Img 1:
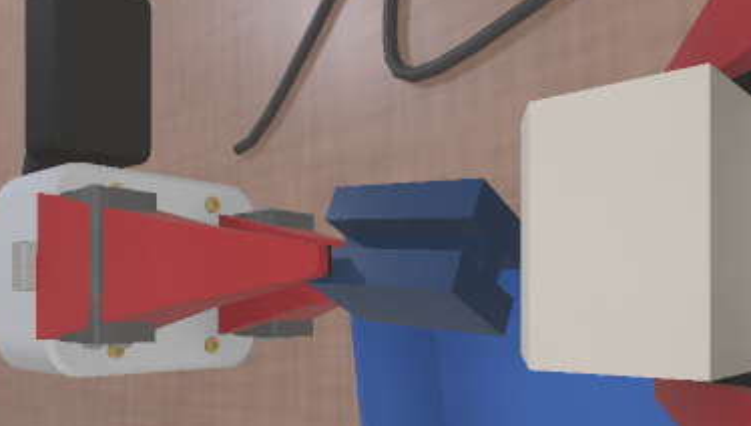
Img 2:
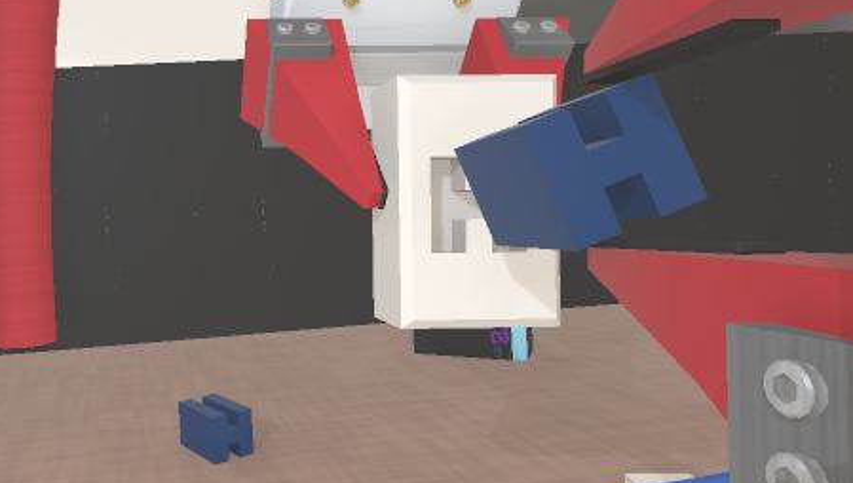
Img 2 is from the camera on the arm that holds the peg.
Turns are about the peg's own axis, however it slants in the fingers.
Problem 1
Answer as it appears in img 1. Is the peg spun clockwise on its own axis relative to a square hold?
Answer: Yes
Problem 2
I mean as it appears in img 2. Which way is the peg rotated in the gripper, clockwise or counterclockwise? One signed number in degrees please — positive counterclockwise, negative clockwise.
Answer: 22
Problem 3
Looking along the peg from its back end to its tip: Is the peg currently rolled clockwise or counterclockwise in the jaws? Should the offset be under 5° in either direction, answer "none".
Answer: Counterclockwise
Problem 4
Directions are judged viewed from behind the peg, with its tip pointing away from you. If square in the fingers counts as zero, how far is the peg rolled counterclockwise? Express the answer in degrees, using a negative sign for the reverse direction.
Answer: 22
